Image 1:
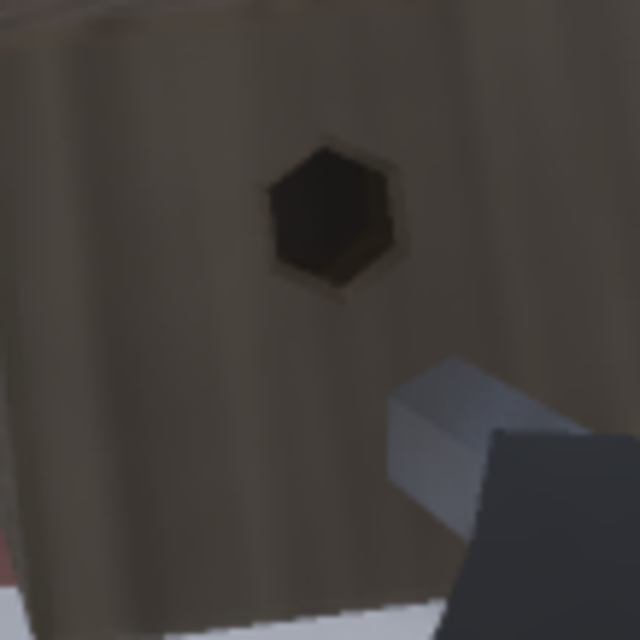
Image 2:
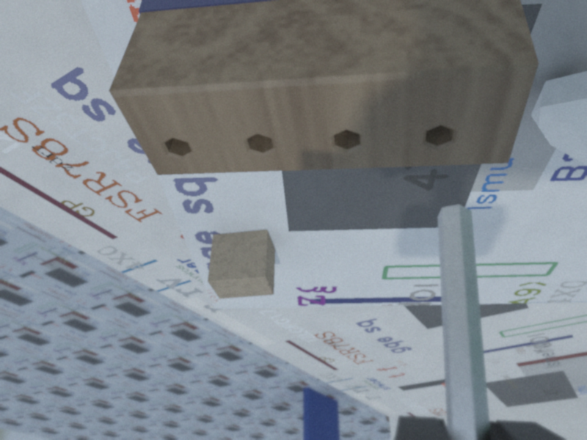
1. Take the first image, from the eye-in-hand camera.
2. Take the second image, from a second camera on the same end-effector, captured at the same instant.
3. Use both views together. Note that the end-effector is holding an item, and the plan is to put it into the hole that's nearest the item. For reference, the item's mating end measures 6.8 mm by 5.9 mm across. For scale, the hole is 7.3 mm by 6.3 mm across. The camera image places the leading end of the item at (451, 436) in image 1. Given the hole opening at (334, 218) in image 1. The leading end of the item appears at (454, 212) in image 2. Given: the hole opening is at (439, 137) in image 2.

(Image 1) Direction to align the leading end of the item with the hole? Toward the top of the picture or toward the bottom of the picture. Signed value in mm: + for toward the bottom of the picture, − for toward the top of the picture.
-5.8
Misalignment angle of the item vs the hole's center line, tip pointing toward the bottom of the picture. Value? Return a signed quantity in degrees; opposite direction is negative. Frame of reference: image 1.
2
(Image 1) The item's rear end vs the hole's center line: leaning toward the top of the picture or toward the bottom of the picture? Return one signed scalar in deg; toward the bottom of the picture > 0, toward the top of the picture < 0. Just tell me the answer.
-2
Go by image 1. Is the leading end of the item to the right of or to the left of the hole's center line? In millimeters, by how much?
0.3 mm right
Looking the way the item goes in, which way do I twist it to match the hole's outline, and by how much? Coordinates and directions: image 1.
Counterclockwise, 9°
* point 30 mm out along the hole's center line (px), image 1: (460, 310)
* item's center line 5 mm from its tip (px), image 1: (482, 456)
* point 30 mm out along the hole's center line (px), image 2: (451, 243)
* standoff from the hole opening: 26.0 mm
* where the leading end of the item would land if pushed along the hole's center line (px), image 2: (443, 120)
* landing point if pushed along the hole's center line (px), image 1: (343, 334)
